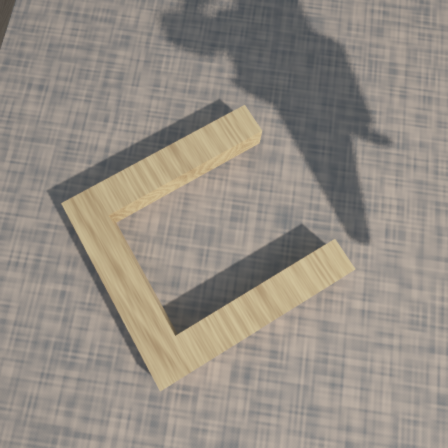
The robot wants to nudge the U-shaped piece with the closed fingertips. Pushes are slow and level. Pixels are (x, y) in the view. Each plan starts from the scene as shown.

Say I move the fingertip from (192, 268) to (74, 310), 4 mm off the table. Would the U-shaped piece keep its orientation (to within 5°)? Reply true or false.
false

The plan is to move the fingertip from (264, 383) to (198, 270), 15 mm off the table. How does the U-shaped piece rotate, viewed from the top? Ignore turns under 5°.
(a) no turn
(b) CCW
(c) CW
a

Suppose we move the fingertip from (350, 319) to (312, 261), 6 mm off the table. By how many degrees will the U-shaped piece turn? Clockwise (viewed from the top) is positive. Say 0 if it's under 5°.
-15

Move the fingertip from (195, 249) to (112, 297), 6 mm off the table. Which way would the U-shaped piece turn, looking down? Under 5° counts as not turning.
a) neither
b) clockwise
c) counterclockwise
a

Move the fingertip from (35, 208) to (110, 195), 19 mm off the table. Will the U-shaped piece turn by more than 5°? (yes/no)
yes

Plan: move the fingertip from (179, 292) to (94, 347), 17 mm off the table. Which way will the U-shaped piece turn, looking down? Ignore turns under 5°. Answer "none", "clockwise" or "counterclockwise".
clockwise

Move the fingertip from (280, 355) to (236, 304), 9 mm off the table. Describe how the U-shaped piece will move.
It slides along with almost no turn.

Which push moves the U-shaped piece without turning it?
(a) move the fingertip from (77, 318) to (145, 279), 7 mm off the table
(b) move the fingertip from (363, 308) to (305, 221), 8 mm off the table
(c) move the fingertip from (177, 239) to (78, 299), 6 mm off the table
(a)

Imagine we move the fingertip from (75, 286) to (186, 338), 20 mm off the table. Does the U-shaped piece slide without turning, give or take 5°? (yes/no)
no
